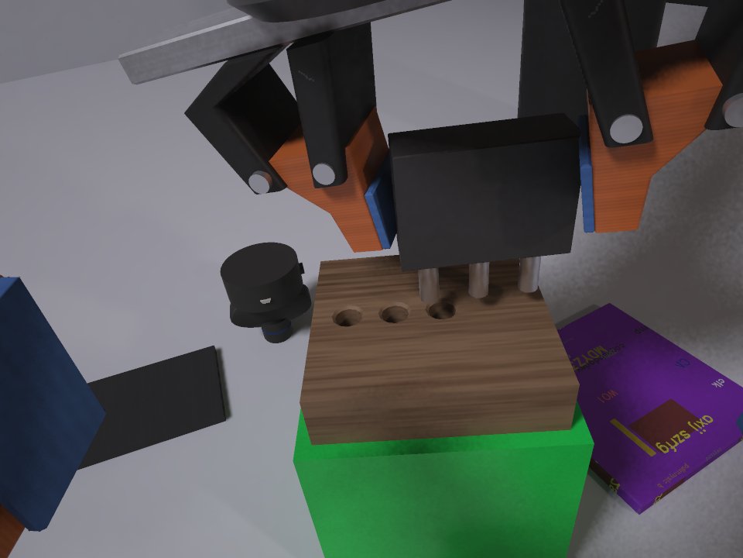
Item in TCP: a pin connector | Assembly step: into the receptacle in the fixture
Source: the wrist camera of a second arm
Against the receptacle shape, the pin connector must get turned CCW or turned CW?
CW
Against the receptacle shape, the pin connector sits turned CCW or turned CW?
CCW
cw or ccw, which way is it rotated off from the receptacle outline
ccw
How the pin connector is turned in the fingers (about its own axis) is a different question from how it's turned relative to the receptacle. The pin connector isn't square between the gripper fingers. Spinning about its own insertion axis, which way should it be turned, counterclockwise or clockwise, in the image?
clockwise
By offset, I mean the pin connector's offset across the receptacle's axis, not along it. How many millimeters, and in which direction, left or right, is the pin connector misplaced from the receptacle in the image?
20.9 mm, right
